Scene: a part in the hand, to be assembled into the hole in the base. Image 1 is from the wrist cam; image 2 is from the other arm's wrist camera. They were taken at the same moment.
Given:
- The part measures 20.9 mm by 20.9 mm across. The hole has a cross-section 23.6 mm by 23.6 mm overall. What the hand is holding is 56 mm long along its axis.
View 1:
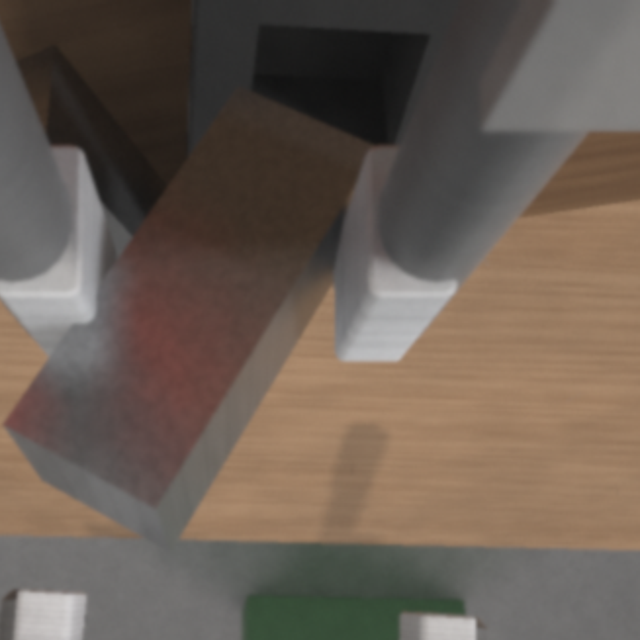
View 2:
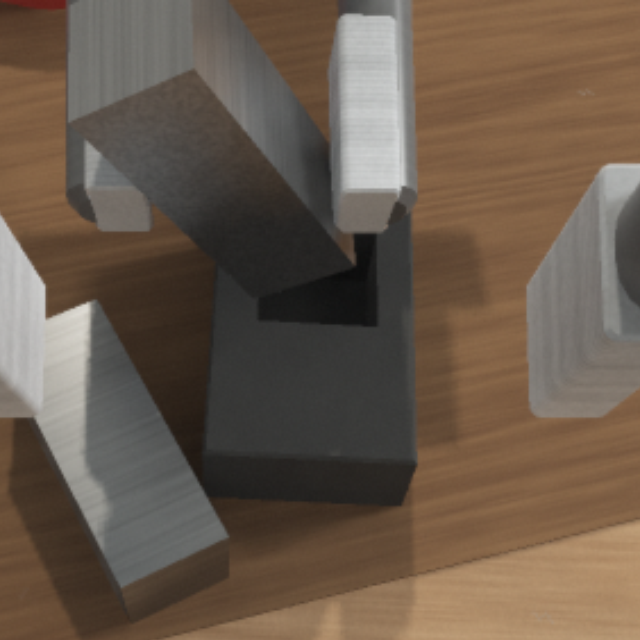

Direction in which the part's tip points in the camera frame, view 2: [0.45, 0.24, 0.86]
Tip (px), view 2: [300, 234]
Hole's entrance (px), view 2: [318, 274]
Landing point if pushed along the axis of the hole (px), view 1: [299, 101]
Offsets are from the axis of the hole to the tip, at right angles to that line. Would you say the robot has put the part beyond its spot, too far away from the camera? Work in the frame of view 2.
No
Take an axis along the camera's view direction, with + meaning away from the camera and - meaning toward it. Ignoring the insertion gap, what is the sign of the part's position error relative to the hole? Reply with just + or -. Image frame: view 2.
-
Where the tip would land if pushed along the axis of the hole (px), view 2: [296, 276]
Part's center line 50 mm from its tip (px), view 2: [151, 62]
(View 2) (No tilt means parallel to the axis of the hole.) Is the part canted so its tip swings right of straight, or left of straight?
Right
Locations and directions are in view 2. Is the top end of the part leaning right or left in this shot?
Left.
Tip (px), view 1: [302, 167]
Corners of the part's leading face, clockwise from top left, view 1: [238, 85], [378, 147], [358, 240], [239, 184]
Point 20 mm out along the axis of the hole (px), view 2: [327, 205]
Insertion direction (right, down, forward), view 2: [-0.05, 0.38, 0.92]
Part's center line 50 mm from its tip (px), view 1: [117, 454]
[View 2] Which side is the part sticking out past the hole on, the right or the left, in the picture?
left
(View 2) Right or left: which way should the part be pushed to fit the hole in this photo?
It should be pushed to the right.
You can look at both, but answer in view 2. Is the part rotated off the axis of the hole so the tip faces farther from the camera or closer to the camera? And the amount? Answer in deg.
Farther, 9.9 degrees
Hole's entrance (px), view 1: [330, 97]
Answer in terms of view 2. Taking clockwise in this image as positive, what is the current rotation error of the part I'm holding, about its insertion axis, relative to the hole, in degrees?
-3.8°
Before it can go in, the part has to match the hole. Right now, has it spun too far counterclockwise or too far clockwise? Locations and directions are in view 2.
counterclockwise
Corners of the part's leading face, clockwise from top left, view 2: [249, 204], [347, 169], [355, 267], [253, 299]
